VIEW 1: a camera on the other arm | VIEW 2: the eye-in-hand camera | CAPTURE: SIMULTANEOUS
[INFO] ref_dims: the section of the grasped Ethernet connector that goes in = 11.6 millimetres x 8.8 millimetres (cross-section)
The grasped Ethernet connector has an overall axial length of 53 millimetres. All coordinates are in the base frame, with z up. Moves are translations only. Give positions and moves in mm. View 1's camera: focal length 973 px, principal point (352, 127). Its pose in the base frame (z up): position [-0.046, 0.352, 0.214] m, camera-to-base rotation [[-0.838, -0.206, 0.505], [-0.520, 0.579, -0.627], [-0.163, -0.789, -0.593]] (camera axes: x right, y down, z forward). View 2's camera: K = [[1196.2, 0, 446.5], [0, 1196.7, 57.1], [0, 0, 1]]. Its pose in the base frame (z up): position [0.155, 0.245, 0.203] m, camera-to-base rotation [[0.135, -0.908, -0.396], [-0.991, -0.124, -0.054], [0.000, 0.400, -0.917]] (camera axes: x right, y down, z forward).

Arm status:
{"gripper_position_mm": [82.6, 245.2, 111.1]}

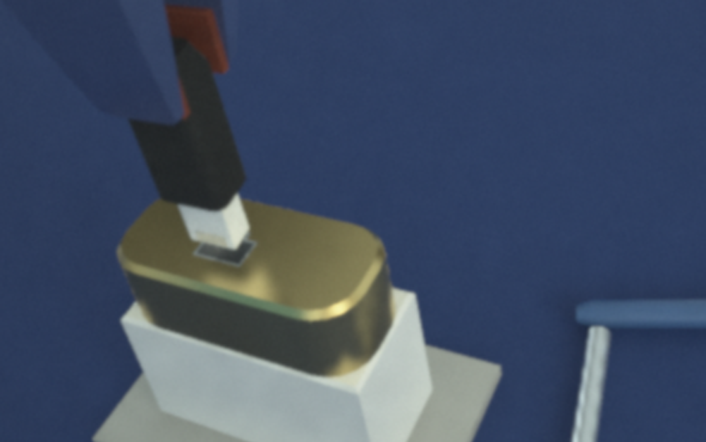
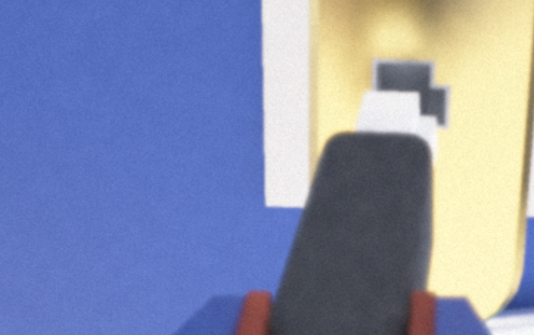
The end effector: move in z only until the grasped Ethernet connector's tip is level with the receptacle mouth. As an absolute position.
[82.6, 245.2, 105.4]

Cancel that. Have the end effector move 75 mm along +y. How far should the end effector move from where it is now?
[0.0, 75.0, 0.0]
